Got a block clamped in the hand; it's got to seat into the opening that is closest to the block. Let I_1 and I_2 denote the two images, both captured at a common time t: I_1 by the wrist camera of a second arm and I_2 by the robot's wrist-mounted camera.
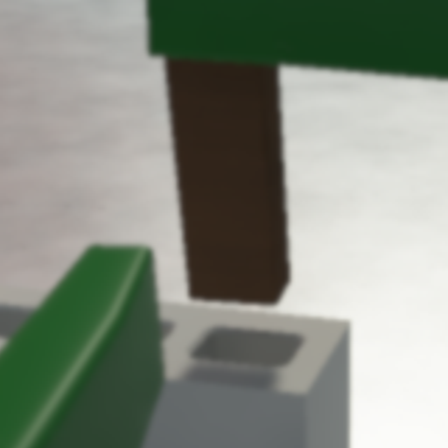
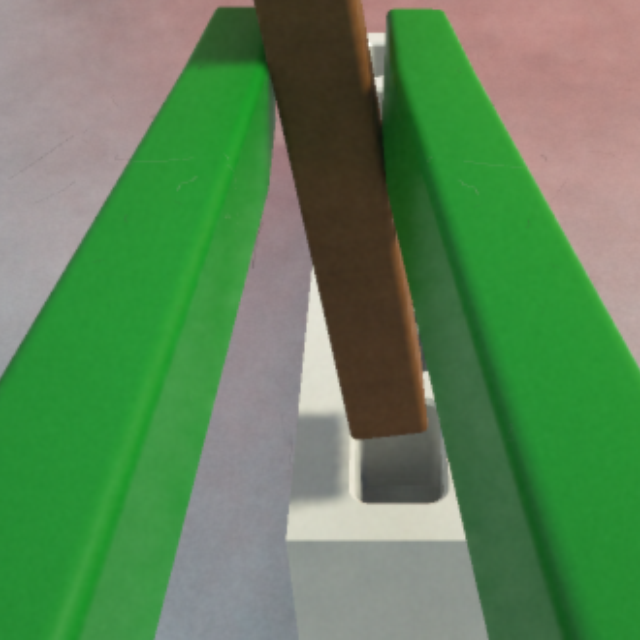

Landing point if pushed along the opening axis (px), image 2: (389, 446)
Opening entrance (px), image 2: (398, 447)
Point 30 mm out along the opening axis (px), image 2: (391, 298)
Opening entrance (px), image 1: (246, 345)
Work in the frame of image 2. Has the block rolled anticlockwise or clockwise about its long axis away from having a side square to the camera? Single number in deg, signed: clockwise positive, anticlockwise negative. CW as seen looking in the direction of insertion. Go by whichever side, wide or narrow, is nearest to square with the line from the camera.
5.8
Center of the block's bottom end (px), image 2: (387, 393)
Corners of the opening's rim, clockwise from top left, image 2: (356, 401), (438, 400), (444, 499), (353, 500)
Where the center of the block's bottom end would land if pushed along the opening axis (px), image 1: (243, 348)
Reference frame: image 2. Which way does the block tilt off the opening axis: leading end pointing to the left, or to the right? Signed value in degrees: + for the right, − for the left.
5.8
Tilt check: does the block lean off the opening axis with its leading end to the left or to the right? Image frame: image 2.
Right
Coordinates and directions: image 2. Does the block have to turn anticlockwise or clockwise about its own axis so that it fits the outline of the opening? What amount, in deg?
2.4 degrees clockwise
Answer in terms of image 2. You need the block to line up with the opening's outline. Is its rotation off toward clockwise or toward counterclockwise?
It's off toward counterclockwise.
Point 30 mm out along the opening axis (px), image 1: (240, 185)
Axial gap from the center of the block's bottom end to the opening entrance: 11 mm
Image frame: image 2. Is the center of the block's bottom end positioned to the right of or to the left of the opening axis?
Left
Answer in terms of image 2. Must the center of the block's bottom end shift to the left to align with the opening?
No
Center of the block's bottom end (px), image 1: (240, 289)
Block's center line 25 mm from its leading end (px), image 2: (361, 262)
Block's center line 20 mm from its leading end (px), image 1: (232, 183)
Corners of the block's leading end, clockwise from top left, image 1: (206, 272), (293, 279), (277, 308), (186, 301)
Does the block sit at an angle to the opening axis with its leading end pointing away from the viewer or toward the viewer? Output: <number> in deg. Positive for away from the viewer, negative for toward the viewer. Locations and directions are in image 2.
-0.2
